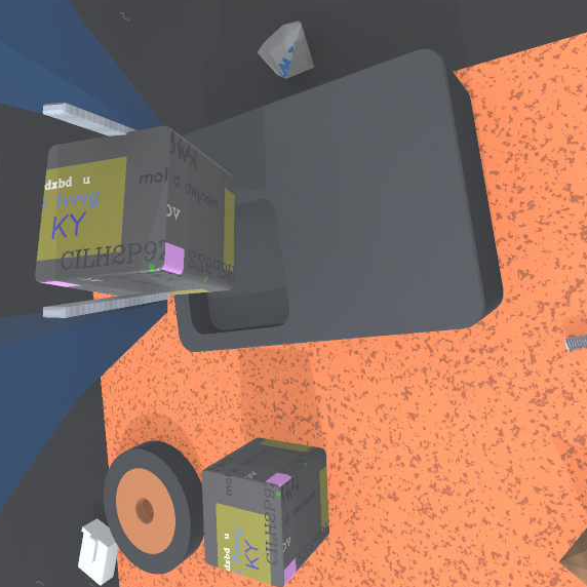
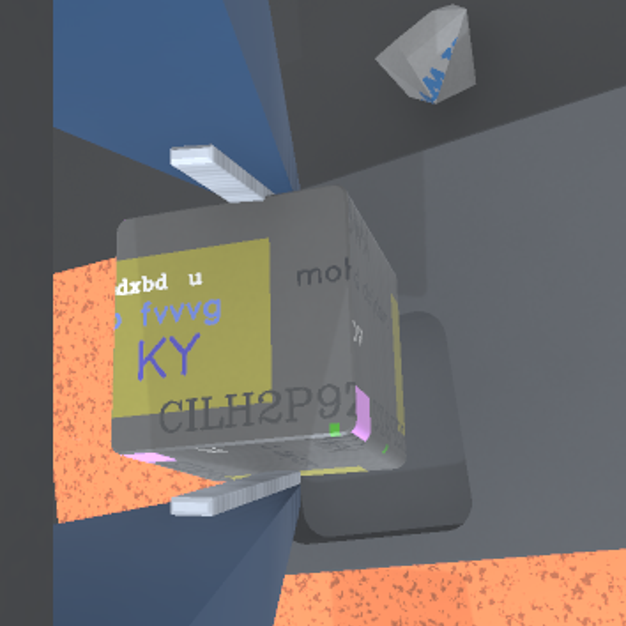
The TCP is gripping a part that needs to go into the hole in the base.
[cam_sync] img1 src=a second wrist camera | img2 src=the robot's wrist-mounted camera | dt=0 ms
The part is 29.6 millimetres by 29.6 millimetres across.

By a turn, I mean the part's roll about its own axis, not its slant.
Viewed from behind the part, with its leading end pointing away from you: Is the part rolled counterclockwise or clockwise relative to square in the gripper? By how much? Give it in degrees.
Counterclockwise, 6 deg
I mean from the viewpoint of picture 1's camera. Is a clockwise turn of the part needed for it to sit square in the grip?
Yes
